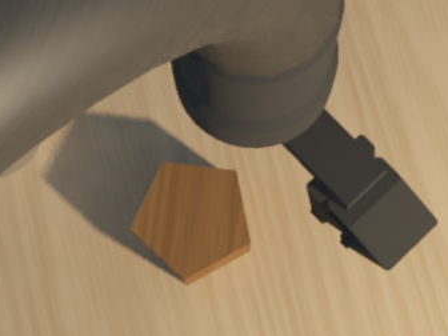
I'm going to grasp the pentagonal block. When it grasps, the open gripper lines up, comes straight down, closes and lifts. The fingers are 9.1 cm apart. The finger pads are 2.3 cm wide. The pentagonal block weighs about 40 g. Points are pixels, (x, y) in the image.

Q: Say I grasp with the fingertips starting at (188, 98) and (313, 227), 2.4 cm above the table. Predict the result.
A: It slips out as the fingers close.
